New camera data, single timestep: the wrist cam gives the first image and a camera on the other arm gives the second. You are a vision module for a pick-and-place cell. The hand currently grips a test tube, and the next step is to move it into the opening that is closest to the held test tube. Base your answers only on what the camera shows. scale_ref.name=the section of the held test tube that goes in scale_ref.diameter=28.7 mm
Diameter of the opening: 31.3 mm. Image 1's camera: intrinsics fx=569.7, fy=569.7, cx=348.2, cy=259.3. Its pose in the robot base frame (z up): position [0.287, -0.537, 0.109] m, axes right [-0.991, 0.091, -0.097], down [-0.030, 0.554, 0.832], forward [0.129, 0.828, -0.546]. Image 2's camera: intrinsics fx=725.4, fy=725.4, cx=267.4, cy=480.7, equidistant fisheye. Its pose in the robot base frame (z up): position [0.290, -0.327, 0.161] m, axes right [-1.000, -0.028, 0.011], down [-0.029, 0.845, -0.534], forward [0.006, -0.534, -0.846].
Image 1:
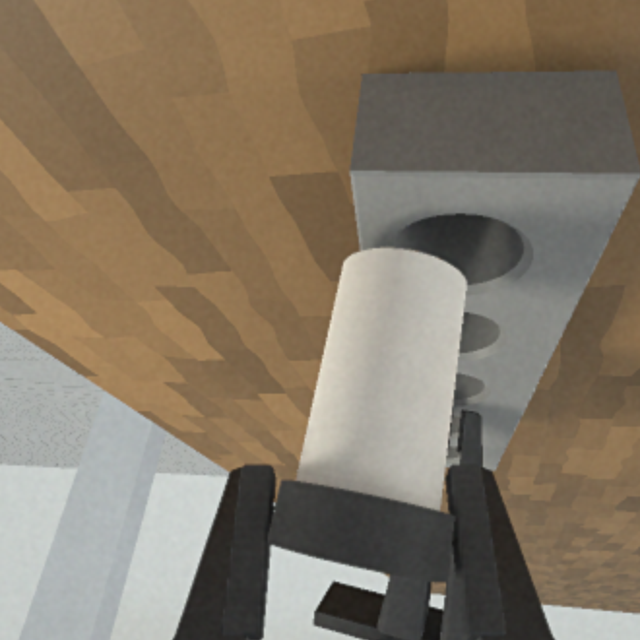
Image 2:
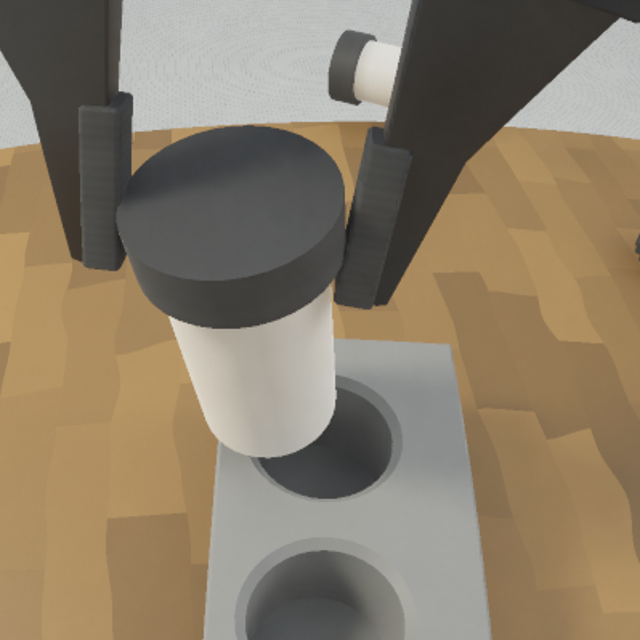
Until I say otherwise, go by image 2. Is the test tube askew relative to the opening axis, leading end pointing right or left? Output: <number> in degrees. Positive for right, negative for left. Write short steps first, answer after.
Leading end at (269, 400)
50 mm back along its center line: (237, 240)
If it were straight, that would be at (273, 212)
The difference has a component of 31.8 px left
At about 6.17 px/mm, that's 31.8 / 6.17 = 5.2 mm
Its rear end leans asin(5.2 / 50) = 6° that way, so its leading end points right
So: 6
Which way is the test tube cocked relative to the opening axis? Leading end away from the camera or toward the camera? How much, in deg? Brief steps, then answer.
If it were straight, the test tube would be seen about 39° from end-on
It's seen about 32° from end-on
Its rear end leans 39 - 32 = 7° toward the camera, so its leading end points away from the camera
So: away, 7°
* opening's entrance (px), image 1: (456, 259)
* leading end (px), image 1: (404, 273)
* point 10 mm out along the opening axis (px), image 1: (457, 295)
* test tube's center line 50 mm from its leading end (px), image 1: (365, 503)
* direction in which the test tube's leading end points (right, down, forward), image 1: [0.19, -0.89, 0.41]
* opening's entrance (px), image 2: (324, 433)
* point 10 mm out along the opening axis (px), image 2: (327, 405)
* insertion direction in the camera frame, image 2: [-0.01, 0.53, 0.85]
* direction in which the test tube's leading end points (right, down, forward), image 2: [0.10, 0.42, 0.90]
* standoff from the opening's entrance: 6.9 mm
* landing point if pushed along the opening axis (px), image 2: (269, 419)
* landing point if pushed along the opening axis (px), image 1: (405, 249)
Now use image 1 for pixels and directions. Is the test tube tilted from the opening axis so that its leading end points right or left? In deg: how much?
right, 6°
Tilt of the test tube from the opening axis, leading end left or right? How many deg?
right, 6°
